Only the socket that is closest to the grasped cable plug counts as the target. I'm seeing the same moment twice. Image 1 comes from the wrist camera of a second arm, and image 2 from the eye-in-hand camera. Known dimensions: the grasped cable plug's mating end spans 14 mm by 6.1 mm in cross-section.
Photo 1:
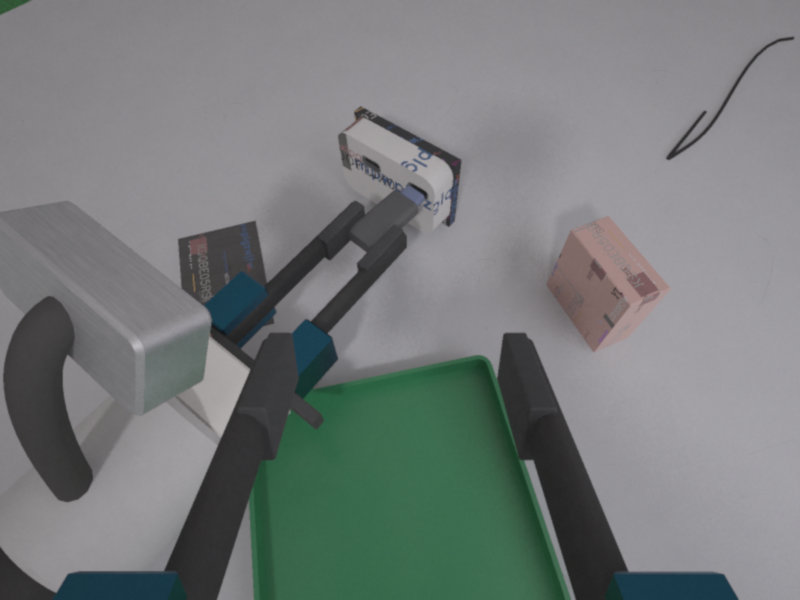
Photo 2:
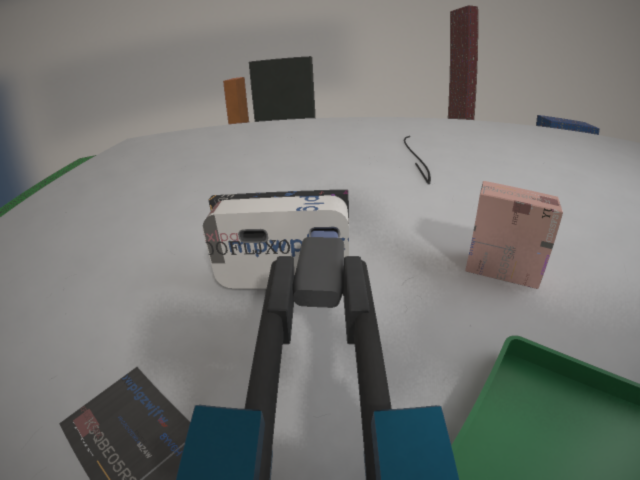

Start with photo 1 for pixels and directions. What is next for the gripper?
Tilt the grasped cable plug's tail end 2 degrees down in the image, pivoting on its tip. Roll it 3 degrees counterclockwise, as seen from its tail end. Then push it straight in.
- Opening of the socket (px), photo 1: (417, 191)
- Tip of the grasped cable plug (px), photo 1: (415, 193)
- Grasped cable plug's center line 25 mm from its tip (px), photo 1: (388, 217)
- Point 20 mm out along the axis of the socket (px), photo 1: (397, 211)
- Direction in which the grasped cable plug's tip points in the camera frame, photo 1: [0.66, -0.65, 0.37]
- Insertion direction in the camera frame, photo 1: [0.63, -0.68, 0.37]
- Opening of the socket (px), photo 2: (324, 234)
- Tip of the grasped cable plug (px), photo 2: (324, 236)
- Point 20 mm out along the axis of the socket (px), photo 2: (323, 255)
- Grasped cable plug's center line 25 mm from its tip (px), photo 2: (320, 263)
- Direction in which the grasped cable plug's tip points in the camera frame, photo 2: [0.07, -0.50, 0.86]
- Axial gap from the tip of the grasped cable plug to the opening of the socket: 2 mm
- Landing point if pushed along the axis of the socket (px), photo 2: (324, 234)
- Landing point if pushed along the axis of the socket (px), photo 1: (417, 191)
